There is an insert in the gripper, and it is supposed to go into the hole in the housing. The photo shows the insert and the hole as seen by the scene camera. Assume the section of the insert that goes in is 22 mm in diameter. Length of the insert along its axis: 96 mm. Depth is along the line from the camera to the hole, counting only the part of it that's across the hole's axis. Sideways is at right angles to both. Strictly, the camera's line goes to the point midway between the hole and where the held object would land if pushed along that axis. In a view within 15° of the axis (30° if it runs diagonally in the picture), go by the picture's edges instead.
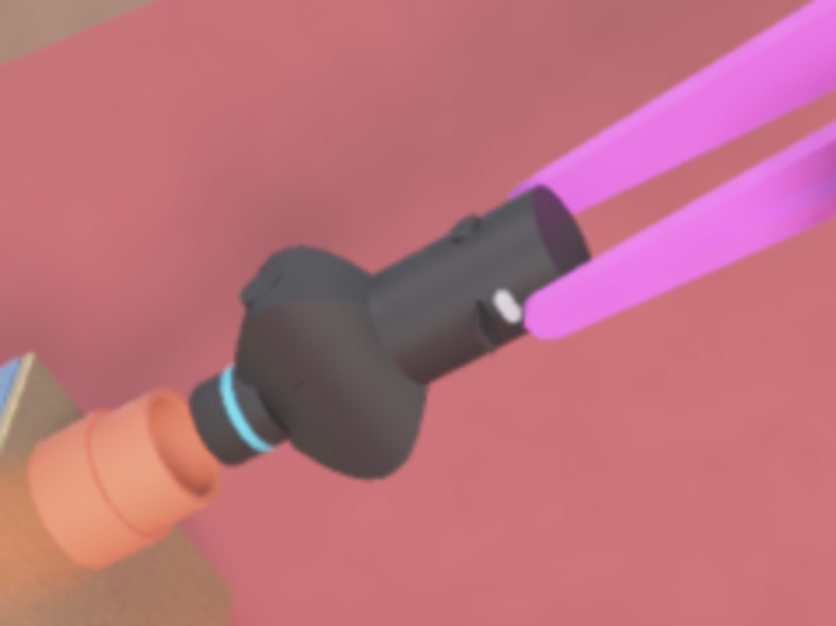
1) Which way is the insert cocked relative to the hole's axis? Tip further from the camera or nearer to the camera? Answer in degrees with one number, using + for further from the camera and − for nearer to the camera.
0.0
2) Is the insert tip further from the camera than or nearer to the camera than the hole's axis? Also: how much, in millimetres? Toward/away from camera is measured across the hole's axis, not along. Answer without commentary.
further, 2 mm
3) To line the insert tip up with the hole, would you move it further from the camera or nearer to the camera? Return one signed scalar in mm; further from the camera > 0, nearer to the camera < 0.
-2
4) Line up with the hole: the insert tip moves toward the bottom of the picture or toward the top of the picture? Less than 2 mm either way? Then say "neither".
neither
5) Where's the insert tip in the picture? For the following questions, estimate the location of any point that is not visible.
(215, 426)
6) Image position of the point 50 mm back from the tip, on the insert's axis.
(389, 334)
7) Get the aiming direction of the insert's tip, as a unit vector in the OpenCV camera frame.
[-0.77, 0.32, 0.55]
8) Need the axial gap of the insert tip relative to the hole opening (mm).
8 mm
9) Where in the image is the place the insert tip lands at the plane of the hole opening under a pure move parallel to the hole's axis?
(187, 441)
